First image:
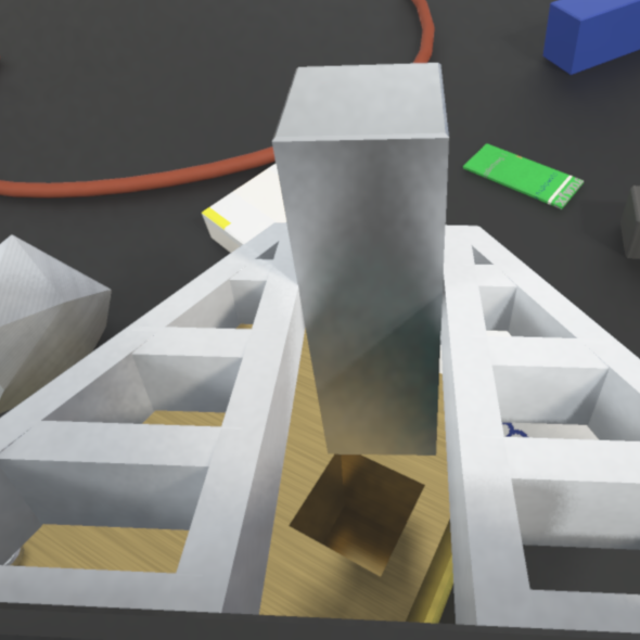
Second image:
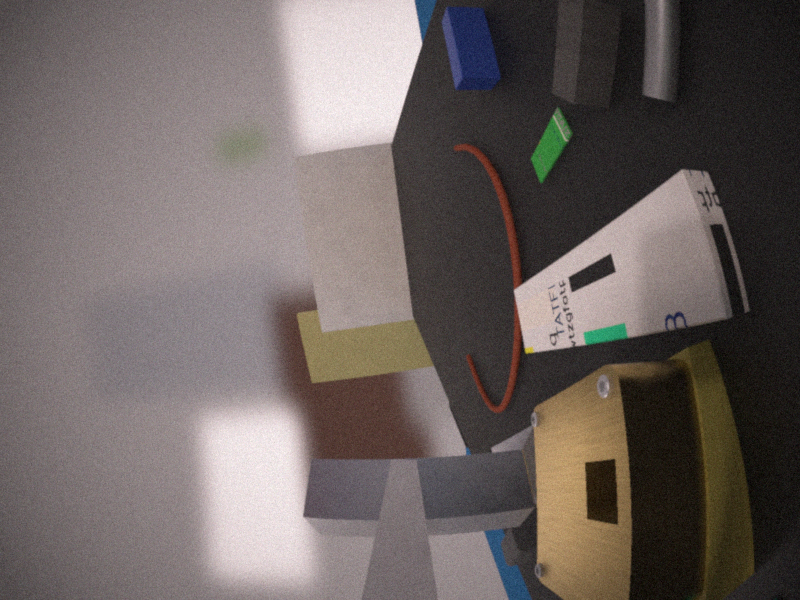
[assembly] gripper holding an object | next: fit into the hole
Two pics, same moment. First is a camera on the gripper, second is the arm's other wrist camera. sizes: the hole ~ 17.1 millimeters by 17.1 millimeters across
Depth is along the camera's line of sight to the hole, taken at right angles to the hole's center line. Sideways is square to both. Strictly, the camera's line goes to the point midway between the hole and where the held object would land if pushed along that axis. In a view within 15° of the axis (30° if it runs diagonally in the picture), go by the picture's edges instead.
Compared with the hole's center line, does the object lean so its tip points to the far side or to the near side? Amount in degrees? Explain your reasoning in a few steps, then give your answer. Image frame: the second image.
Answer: If it were straight, the object would be seen about 72° from end-on
It's seen about 74° from end-on
Its back end leans 74 - 72 = 2° to the far side, so its tip points to the near side
Answer: near side, 2°
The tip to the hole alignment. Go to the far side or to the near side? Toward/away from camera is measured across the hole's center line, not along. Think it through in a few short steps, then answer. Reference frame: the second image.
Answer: The second image: tip at [522, 489], hole at [600, 491]
The first image: tip at [383, 409], hole at [358, 504]
Let g be the gap along the axis, d the offset away from the second image's camera, and s the offset downward in the second image
s ≈ -3.7 mm
In the second image it looks 18.8 mm out along the axis: 0.87 g + 0.49 d + 0.01 s = 18.8
In the first image it looks 4.2 mm across the axis (right is positive): -0.9 d - 0.43 s = 4.2
Solving: g = 23.3 mm, d = -2.9 mm
Answer: far side
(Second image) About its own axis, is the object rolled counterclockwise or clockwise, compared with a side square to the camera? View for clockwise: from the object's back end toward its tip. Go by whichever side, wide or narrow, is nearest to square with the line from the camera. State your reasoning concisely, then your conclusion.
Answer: Across its tip, its midline runs from [516, 462] to [527, 517]
Square to the camera, that would run from [519, 459] to [524, 518]
So it's rolled about 20° counterclockwise
Answer: counterclockwise
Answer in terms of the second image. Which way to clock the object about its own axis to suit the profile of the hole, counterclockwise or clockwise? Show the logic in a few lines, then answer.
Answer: Across its tip, its midline runs from [516, 462] to [527, 517]
Matched to the hole, that would run from [519, 459] to [524, 518]
So it's rolled about 25° counterclockwise
Answer: clockwise
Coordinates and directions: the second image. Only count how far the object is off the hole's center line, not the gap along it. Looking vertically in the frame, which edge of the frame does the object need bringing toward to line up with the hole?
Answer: The bottom edge
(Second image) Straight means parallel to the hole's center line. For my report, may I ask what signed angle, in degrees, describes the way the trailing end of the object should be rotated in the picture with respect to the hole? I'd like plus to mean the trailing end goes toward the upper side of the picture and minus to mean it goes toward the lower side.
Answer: +2°
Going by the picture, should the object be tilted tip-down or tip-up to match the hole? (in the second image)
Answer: tip-down
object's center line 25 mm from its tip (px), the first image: [375, 288]
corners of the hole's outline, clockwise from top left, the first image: [340, 444], [425, 484], [380, 576], [288, 525]
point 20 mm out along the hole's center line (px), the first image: [356, 436]
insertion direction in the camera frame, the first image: [0.01, 0.78, 0.63]
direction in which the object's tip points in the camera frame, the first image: [0.05, 0.76, 0.64]
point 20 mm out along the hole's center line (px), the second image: [531, 502]
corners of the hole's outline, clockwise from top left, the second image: [584, 462], [615, 458], [618, 525], [586, 519]
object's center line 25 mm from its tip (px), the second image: [418, 499]
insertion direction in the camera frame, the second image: [1.00, 0.00, -0.02]
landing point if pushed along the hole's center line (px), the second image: [604, 477]
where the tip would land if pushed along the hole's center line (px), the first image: [382, 491]
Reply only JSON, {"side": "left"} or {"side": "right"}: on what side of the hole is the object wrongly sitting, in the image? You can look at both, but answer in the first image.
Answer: {"side": "right"}
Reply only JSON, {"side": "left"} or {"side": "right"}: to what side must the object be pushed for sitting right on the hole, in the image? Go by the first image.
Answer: {"side": "left"}
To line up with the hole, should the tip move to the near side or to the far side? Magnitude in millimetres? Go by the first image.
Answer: near side, 2.3 mm
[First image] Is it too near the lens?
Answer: No
